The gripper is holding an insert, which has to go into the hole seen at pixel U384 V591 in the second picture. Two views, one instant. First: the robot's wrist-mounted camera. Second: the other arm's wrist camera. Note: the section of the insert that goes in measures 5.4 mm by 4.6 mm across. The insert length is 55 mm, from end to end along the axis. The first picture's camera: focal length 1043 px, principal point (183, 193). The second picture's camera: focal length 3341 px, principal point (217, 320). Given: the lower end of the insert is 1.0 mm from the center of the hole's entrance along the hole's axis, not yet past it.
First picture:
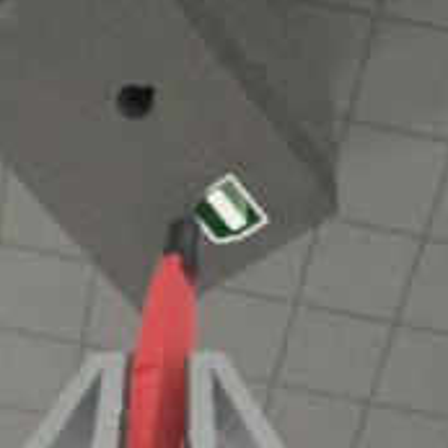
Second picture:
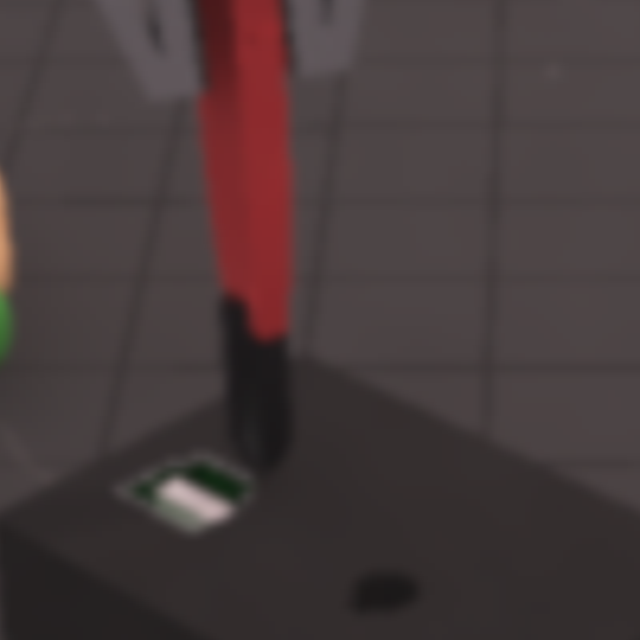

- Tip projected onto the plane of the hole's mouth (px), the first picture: (184, 220)
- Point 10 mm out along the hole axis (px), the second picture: (381, 477)
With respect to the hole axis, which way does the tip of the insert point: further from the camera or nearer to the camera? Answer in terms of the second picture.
Nearer
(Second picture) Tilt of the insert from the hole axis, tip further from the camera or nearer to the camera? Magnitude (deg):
Nearer, 2°
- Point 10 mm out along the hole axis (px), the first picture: (125, 130)
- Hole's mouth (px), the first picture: (134, 102)
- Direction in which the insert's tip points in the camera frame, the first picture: [0.07, -0.48, 0.87]
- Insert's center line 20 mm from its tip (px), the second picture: (251, 235)
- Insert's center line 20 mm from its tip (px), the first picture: (172, 302)
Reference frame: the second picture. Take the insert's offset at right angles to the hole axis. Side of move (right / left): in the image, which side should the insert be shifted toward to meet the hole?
Right
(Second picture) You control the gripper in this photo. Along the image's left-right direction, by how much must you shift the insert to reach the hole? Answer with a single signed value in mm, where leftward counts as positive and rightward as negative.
-9 mm
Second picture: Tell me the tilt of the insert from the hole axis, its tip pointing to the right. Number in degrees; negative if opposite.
1
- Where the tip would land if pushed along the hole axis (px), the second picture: (268, 474)
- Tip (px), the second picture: (267, 463)
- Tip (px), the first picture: (183, 223)
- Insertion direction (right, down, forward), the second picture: [0.05, 0.87, 0.48]
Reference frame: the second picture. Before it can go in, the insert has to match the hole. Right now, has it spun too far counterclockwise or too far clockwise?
clockwise
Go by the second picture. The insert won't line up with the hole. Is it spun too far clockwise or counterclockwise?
It's spun 14° too far clockwise.
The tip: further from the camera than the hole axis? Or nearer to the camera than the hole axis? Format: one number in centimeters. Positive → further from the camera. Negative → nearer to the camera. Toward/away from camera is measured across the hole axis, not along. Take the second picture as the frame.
1.7
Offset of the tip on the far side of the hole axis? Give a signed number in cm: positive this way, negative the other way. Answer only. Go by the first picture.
1.6
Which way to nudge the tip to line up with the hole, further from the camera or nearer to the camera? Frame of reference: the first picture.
Nearer
